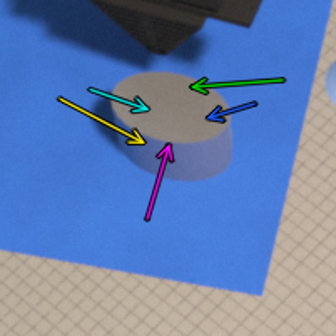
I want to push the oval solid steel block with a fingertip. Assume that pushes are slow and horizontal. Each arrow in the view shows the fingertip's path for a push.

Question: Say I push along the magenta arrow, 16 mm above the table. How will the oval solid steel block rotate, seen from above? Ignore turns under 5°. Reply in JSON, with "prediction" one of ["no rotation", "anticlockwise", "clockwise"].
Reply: {"prediction": "no rotation"}
